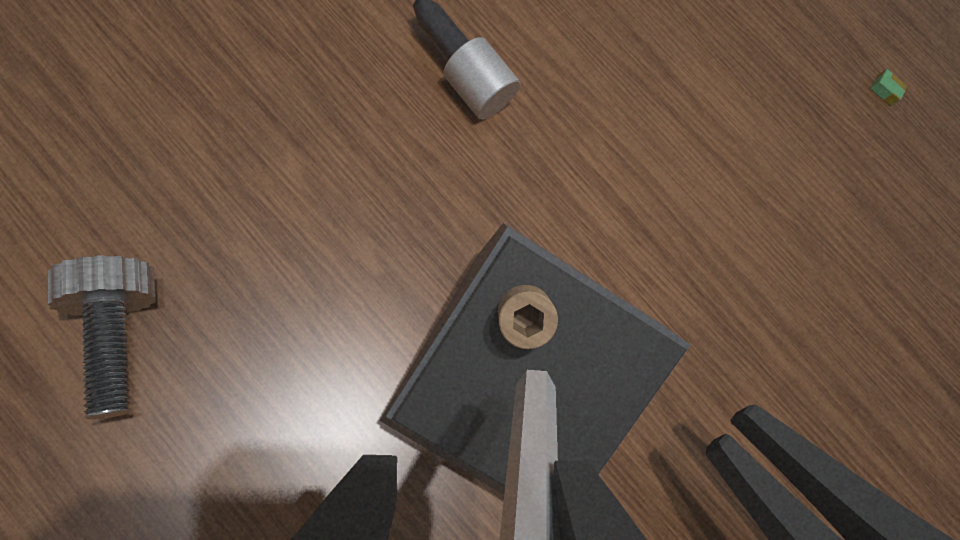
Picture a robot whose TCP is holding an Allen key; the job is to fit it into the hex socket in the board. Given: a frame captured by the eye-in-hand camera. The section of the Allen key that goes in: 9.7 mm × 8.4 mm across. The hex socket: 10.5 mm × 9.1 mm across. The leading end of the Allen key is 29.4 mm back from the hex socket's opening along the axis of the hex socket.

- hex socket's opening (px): (528, 320)
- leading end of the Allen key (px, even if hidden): (535, 384)
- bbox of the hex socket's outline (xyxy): [513, 304, 543, 336]
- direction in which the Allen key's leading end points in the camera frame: [0.12, -0.29, 0.95]
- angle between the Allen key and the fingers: 10°
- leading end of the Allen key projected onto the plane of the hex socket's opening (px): (526, 350)
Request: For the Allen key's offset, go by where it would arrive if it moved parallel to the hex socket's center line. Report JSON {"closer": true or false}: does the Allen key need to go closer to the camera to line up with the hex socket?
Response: {"closer": true}
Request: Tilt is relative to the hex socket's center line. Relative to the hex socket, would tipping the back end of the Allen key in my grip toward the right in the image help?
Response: Yes
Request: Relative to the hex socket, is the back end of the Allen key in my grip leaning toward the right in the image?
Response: No
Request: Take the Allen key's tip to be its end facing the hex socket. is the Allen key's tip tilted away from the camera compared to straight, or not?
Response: no
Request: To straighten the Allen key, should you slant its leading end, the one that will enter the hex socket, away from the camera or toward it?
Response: away
